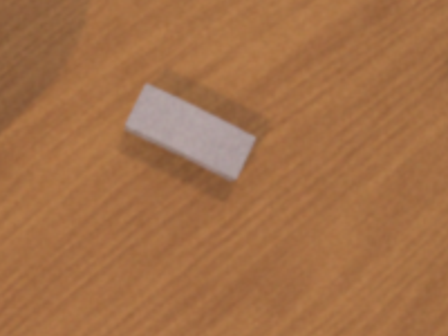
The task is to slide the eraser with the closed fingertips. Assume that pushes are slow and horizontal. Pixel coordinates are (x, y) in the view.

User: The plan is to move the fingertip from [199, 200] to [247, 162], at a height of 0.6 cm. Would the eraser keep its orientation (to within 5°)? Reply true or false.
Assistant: false
